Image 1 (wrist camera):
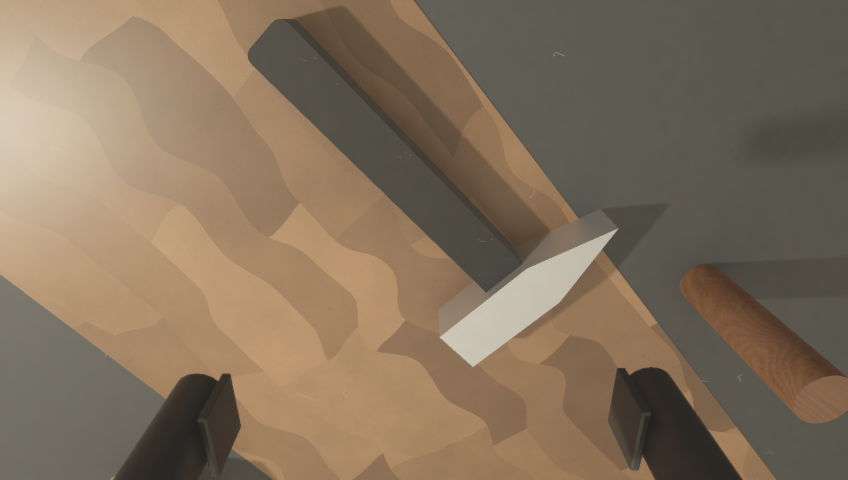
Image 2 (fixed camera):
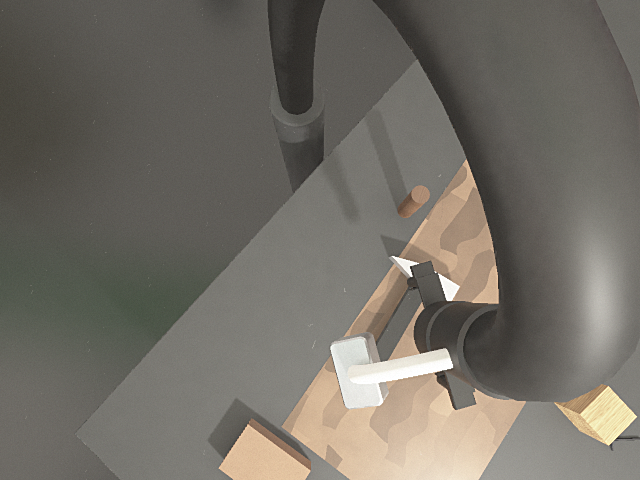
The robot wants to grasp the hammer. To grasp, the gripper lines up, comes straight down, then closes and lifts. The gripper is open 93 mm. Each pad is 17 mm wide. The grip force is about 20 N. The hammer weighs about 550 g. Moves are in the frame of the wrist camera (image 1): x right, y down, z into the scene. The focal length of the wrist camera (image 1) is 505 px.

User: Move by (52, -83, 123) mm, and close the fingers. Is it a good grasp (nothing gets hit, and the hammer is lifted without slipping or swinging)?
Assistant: No.
